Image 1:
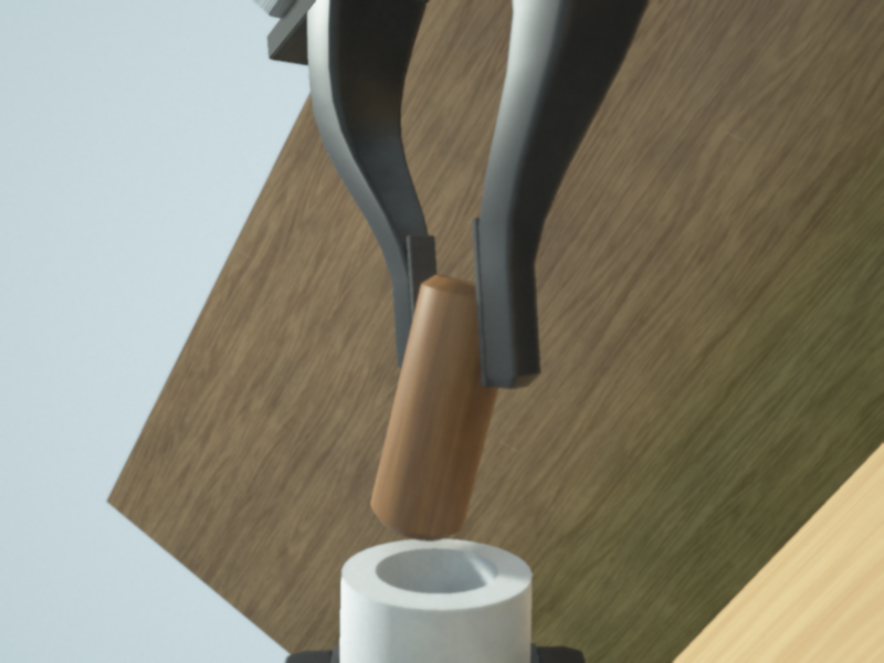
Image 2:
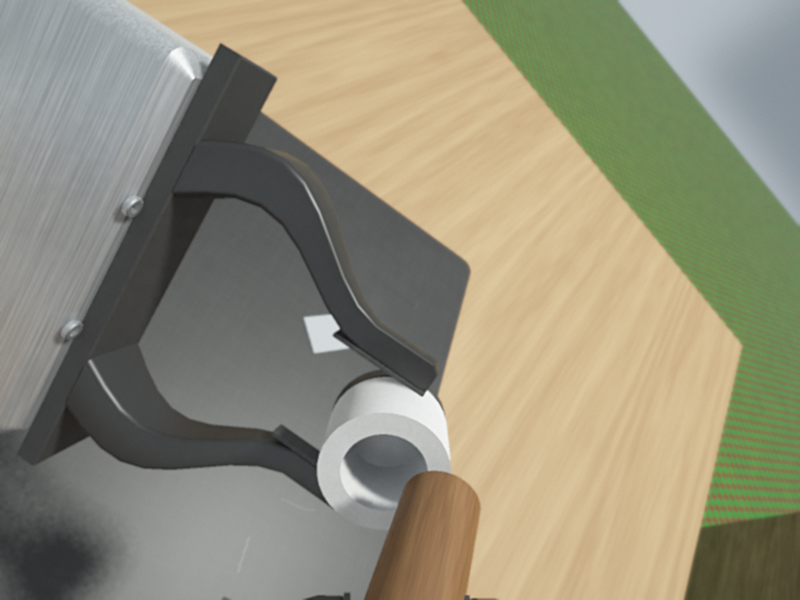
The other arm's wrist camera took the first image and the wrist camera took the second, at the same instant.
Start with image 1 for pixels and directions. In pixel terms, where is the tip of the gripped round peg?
(415, 523)
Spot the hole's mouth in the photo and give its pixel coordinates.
(436, 568)
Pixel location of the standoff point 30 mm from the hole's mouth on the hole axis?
(440, 374)
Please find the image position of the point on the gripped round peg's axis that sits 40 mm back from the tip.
(469, 300)
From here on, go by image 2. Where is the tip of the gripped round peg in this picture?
(442, 496)
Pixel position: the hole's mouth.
(384, 473)
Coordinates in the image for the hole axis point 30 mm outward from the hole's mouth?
(375, 576)
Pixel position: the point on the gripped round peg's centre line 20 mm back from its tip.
(422, 572)
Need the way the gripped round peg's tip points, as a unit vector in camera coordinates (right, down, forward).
[0.24, -0.37, 0.90]
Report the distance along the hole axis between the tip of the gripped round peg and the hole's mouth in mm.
3 mm
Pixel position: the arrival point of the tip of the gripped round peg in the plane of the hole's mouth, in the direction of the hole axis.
(441, 487)
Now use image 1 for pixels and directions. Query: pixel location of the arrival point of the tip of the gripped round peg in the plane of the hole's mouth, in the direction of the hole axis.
(414, 542)
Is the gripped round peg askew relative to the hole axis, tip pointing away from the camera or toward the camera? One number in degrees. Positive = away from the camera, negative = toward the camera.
8
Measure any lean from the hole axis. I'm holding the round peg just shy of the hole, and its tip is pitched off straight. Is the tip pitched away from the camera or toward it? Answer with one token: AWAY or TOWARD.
AWAY
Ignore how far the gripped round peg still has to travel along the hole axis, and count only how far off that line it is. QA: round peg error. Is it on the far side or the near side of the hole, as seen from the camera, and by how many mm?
Far side, 12 mm
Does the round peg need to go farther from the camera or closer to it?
Closer to the camera, by 12 mm.
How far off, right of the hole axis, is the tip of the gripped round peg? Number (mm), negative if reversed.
-4
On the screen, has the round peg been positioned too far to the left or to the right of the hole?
It has been positioned too far to the left.
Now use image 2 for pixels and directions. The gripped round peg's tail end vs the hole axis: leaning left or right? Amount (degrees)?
Left, 13°
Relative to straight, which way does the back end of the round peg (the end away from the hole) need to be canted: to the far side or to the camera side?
Camera side
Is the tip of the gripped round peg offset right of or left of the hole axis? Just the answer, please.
Right
